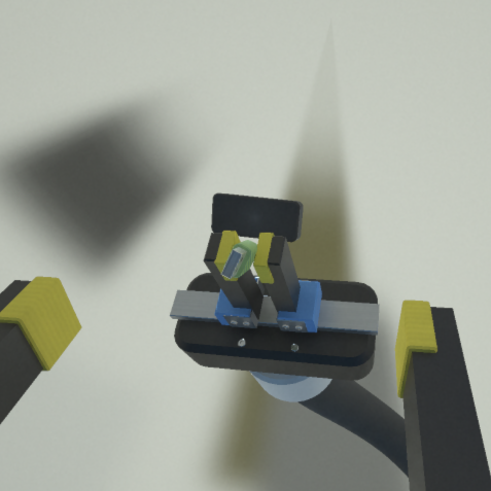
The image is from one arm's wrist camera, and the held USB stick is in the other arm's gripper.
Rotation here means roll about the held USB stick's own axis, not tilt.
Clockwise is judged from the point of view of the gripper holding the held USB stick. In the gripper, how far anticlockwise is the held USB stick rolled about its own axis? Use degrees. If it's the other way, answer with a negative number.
25.0

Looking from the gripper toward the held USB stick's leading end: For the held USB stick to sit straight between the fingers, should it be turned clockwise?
yes

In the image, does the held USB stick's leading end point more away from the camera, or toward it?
toward

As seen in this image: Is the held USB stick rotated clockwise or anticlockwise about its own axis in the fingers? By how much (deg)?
25.0 degrees clockwise
